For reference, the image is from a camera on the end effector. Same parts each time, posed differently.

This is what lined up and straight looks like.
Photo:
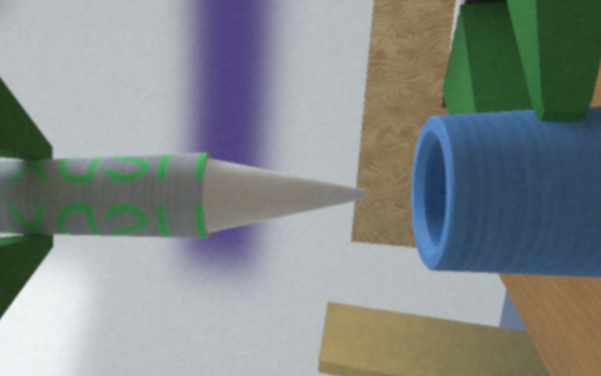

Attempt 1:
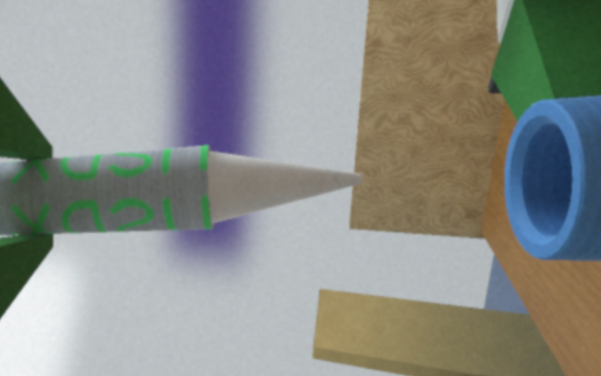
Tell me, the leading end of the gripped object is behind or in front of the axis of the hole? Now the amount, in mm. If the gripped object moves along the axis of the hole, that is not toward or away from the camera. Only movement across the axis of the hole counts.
behind, 1.2 mm
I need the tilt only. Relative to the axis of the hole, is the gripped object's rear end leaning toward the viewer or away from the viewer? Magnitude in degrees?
toward, 2°
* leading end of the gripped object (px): (361, 178)
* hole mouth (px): (537, 180)
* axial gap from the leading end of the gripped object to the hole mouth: 28.1 mm

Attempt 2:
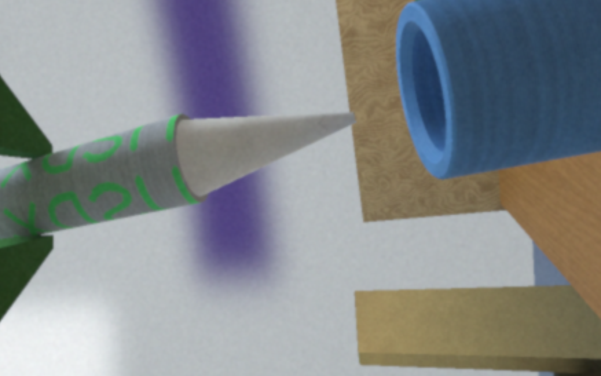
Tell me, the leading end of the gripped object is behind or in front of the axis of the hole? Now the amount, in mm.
behind, 2.2 mm
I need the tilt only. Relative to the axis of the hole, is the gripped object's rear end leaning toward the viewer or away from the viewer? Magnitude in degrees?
away, 10°
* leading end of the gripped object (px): (354, 117)
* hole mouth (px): (420, 93)
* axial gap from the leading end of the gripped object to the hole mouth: 9.6 mm

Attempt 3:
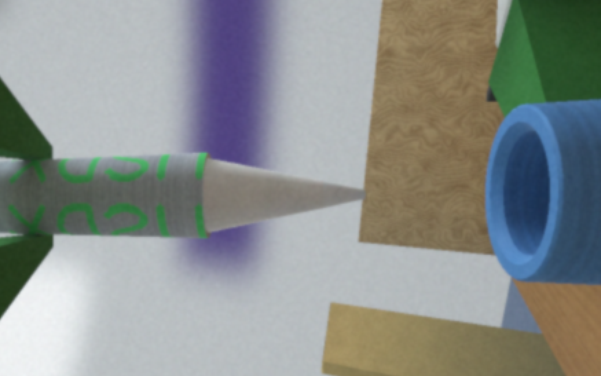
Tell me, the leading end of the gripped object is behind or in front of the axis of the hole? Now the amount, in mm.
behind, 8.8 mm
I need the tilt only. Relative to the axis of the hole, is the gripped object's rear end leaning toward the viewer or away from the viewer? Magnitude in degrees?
0°
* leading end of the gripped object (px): (364, 194)
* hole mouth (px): (516, 193)
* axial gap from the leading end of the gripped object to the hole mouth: 20.9 mm

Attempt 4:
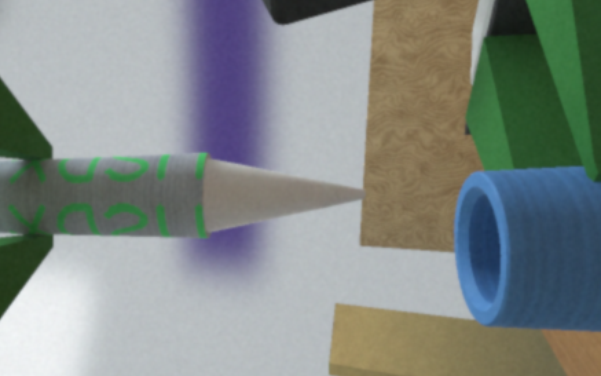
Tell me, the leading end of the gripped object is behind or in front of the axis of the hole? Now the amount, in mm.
in front, 4.1 mm
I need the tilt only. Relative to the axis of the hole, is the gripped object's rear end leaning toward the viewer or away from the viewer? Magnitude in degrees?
0°
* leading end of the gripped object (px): (364, 194)
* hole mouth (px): (476, 248)
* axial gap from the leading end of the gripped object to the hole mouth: 18.7 mm

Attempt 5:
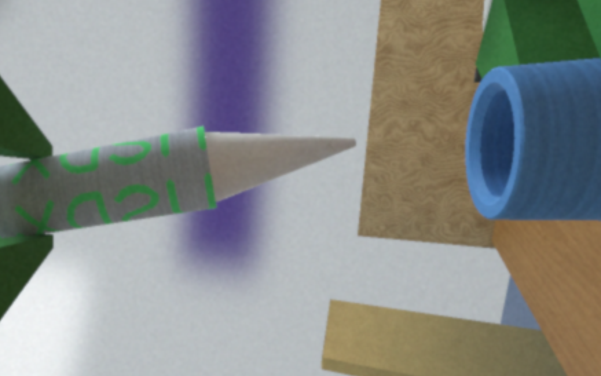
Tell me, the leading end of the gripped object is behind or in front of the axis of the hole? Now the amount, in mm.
behind, 1.2 mm
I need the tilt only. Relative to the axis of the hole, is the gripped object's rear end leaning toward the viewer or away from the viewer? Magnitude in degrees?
toward, 7°
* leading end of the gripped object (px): (354, 142)
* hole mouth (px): (489, 144)
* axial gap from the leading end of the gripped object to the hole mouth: 22.8 mm

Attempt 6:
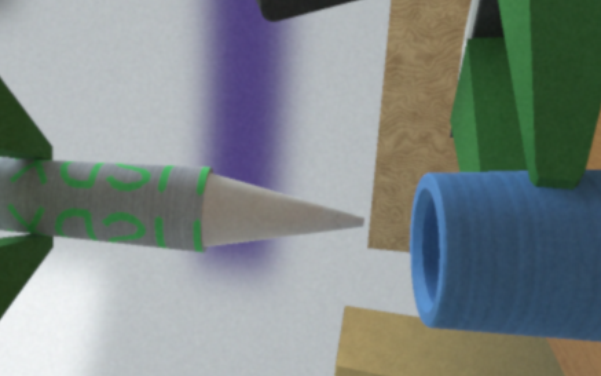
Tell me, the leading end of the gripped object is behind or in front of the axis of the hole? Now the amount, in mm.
in front, 0.5 mm
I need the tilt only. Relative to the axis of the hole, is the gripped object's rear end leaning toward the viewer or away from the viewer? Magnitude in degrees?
toward, 2°
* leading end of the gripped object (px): (363, 222)
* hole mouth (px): (424, 249)
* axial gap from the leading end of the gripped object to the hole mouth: 10.2 mm

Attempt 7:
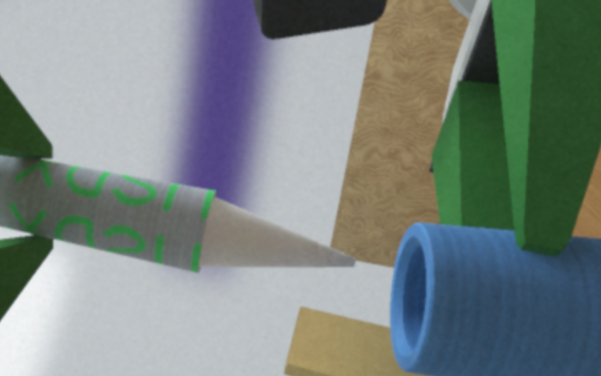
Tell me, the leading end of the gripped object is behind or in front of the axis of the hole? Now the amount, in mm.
behind, 1.6 mm
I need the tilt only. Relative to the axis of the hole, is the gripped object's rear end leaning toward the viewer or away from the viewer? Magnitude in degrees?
toward, 3°
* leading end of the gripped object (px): (354, 262)
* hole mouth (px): (407, 295)
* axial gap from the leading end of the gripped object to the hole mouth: 9.5 mm
